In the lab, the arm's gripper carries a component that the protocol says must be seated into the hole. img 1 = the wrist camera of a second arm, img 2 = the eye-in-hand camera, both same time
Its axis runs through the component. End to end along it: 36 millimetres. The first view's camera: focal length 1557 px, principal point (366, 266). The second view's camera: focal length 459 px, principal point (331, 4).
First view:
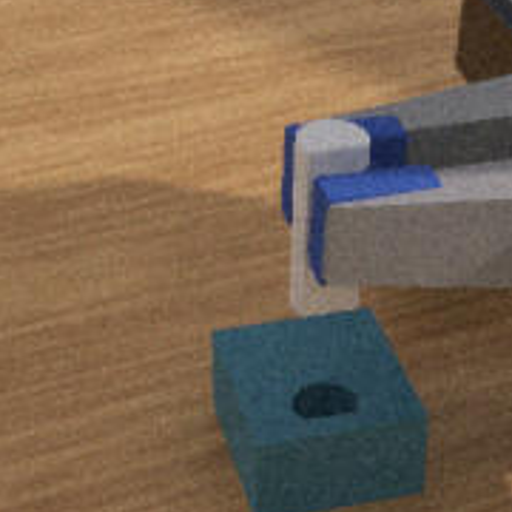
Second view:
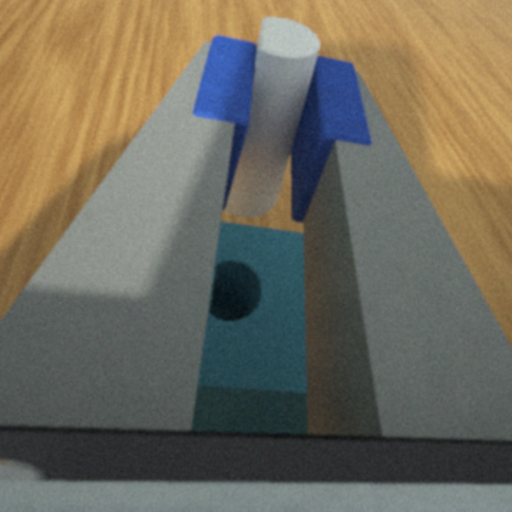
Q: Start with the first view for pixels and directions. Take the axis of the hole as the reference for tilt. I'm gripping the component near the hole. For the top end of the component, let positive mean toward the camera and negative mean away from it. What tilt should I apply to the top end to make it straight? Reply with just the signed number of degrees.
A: -3
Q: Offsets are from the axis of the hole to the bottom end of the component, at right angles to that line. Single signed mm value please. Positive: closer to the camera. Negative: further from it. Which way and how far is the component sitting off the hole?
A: 3
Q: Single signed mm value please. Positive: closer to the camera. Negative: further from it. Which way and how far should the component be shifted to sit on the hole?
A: -3
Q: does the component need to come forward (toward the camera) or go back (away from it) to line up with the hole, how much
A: back, 3 mm
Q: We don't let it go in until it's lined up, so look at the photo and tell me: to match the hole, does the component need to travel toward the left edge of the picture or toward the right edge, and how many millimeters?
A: Toward the right edge, 1 mm
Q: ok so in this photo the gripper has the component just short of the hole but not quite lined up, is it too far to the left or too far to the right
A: too far to the left
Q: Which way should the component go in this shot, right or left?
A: It should go right.
